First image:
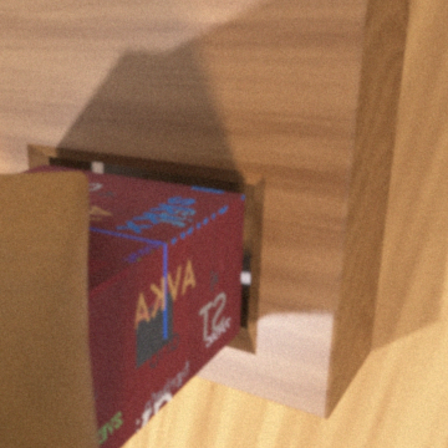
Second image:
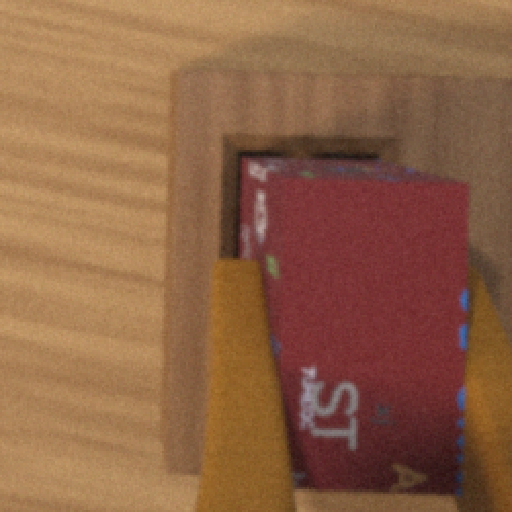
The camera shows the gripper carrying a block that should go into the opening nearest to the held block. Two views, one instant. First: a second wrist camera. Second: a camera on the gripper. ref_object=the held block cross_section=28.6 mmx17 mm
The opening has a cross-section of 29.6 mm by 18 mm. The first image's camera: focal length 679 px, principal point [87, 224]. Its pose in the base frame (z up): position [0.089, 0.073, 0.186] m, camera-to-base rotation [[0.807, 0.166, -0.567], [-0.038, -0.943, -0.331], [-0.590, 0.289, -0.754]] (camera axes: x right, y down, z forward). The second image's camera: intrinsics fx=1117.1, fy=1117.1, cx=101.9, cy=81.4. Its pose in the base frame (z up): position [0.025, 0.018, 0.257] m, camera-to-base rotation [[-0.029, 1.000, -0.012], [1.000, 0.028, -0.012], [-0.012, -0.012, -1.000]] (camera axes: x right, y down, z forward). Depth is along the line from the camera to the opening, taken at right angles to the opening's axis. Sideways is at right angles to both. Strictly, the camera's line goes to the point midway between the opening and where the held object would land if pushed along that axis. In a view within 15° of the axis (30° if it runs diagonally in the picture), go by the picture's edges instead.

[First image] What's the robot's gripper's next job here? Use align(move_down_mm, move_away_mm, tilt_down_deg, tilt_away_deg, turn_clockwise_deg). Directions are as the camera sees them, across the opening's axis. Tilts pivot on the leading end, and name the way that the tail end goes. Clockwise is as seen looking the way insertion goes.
align(-0.3, 0.3, 0, 0, 0)
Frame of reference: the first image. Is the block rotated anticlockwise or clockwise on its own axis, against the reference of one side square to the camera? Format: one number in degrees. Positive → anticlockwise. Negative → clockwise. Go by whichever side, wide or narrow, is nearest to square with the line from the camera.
-36
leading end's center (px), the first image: [135, 243]
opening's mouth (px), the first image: [133, 241]
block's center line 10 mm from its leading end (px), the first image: [88, 270]
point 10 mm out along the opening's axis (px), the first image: [86, 268]
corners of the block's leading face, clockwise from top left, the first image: [43, 164], [245, 194], [239, 332], [50, 280]
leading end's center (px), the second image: [308, 275]
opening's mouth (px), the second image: [308, 272]
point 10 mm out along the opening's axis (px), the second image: [323, 285]
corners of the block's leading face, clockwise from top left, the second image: [242, 157], [380, 161], [374, 394], [235, 389]
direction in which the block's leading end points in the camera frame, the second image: [0.01, 0.01, 1.00]
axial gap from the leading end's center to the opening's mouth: 0.2 mm
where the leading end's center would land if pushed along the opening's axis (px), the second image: [307, 275]
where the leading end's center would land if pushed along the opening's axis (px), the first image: [136, 242]
